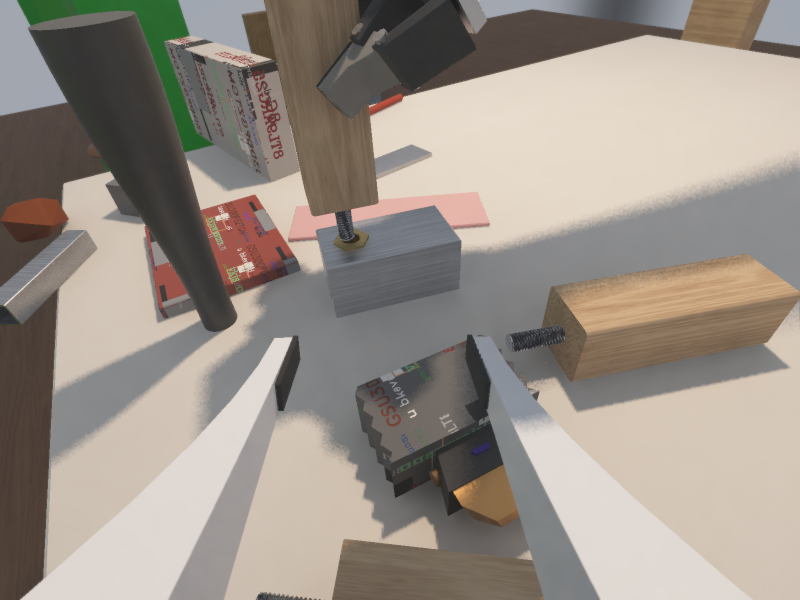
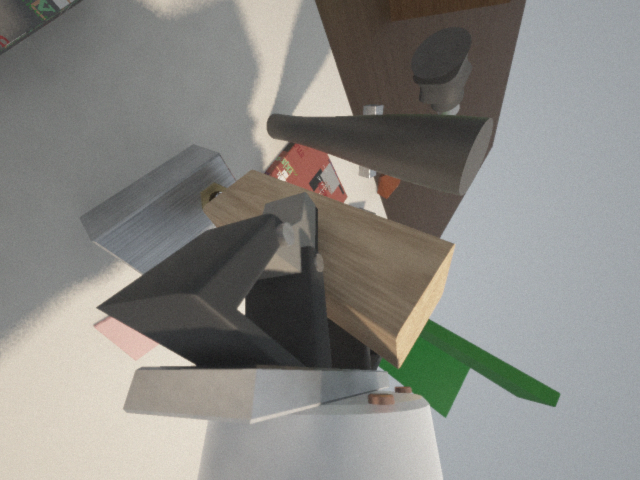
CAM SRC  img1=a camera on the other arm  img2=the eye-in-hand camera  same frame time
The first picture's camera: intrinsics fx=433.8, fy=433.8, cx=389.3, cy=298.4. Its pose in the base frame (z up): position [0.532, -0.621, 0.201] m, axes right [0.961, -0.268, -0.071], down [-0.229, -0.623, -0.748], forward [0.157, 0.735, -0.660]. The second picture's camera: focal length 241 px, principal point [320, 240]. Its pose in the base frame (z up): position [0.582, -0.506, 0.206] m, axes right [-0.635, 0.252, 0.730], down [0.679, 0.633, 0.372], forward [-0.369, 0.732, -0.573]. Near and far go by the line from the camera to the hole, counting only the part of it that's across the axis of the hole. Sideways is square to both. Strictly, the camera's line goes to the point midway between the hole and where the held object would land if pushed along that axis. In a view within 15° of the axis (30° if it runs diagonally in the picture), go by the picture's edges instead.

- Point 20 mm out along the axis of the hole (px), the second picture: [237, 210]
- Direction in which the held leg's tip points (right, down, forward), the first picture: [0.07, 0.75, 0.66]
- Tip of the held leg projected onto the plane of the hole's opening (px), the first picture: [347, 238]
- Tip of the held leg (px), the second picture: [221, 198]
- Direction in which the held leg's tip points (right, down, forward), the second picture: [-0.73, -0.37, 0.57]
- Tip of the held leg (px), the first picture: [346, 236]
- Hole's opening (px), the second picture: [217, 199]
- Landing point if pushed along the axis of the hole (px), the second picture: [220, 198]
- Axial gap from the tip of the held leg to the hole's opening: 0.0010 m
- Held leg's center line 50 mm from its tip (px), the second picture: [280, 231]
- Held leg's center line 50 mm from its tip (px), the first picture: [330, 136]
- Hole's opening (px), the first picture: [351, 238]
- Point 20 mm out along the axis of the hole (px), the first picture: [345, 202]
